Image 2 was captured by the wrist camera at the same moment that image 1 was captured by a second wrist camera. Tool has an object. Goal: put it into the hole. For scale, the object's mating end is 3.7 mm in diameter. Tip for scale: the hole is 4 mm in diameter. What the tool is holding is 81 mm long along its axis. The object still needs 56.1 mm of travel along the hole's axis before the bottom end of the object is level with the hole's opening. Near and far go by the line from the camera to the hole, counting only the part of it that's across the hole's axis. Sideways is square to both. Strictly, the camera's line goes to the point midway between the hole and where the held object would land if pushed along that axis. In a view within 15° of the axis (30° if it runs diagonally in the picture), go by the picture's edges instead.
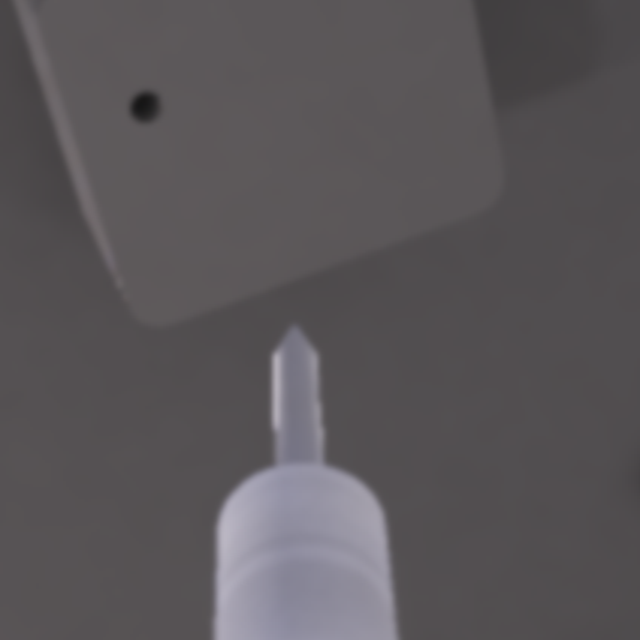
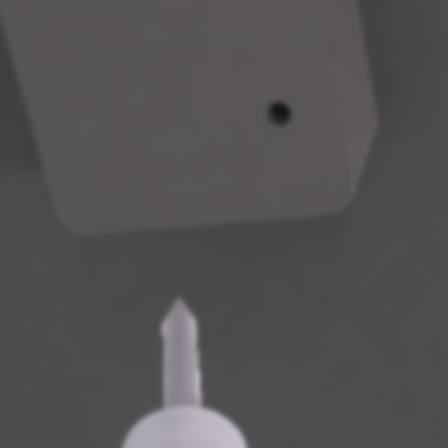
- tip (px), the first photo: (294, 327)
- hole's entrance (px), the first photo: (146, 107)
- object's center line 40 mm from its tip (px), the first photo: (305, 618)
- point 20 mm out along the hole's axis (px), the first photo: (188, 175)
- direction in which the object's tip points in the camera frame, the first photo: [0.02, -0.45, 0.89]
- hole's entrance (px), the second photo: (278, 114)
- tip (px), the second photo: (178, 300)
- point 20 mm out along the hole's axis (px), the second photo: (250, 168)
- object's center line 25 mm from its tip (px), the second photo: (183, 426)
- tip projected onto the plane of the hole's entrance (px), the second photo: (275, 117)
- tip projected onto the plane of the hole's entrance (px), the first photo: (150, 101)

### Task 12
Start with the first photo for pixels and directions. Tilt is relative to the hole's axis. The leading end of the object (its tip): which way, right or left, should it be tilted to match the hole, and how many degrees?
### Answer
Left, 16°

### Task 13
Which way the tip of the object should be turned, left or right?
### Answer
It should be turned to the left.

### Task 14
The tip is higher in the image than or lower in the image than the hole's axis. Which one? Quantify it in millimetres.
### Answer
higher, 0.7 mm

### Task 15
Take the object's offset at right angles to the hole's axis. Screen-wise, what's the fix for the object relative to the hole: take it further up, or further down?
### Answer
Take it further down on the screen.

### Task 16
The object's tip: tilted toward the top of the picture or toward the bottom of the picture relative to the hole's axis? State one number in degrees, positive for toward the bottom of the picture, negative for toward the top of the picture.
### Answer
-1

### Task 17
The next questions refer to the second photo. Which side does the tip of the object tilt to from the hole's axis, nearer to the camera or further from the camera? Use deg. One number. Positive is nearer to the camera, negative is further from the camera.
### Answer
-7

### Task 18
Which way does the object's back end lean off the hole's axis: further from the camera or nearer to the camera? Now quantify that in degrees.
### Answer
nearer, 7°
